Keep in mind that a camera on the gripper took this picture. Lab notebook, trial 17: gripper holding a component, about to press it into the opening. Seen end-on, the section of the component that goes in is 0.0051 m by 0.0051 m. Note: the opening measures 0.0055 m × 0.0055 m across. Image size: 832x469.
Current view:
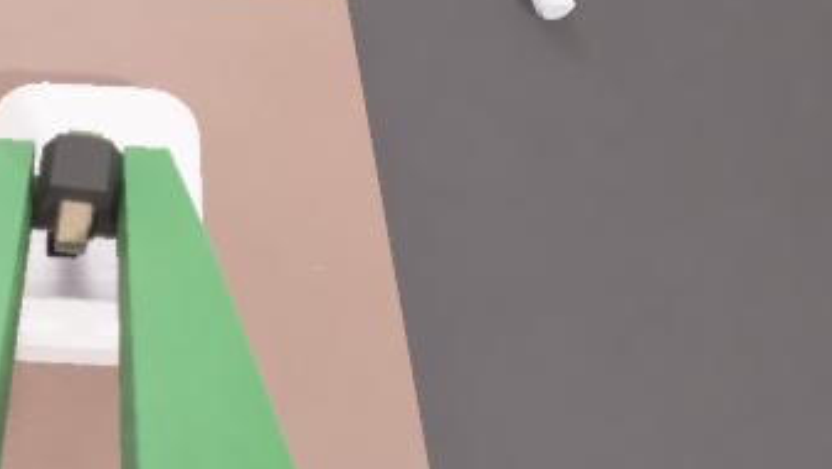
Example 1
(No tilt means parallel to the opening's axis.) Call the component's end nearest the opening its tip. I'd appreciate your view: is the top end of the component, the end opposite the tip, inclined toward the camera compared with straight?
Yes
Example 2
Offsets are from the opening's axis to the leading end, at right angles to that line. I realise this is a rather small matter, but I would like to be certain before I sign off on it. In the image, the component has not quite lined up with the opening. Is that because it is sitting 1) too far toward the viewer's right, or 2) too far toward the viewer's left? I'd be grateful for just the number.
1
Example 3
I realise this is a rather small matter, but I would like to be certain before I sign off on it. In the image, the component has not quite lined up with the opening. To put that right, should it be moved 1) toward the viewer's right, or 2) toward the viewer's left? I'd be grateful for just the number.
2
